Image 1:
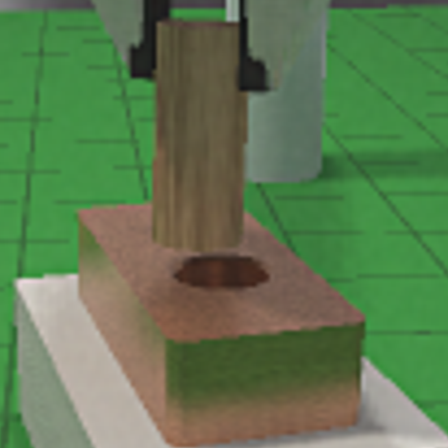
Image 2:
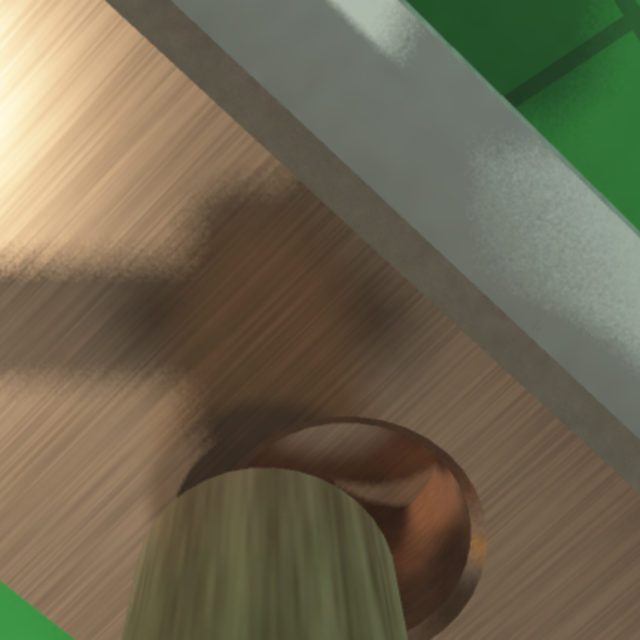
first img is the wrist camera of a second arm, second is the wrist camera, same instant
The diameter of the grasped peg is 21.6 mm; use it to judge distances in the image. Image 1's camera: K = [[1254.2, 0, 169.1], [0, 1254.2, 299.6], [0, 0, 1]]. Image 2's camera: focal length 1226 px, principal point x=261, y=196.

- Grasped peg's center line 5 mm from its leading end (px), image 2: x=264, y=623
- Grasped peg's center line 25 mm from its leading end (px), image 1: x=200, y=134
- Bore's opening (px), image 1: x=221, y=271
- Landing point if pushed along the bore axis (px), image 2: x=265, y=543
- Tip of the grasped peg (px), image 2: x=265, y=588
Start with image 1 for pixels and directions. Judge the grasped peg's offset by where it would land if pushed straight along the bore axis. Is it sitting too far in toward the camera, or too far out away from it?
Too far out away from it
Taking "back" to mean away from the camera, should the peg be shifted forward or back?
forward
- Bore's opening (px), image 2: x=345, y=545
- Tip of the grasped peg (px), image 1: x=196, y=239
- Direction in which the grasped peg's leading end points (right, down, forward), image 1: [-0.03, 0.95, 0.31]
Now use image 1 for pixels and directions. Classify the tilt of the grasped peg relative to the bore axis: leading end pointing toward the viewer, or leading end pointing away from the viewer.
Toward
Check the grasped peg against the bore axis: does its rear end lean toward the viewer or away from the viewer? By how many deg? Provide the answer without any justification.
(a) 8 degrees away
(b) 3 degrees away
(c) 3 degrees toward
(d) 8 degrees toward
b
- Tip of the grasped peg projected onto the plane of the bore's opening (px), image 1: x=196, y=265
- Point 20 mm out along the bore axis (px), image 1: x=223, y=189
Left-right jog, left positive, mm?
-6.1 mm
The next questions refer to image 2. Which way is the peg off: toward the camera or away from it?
Toward the camera, 0.6 mm.
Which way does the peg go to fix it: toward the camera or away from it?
Away from the camera, 0.6 mm.
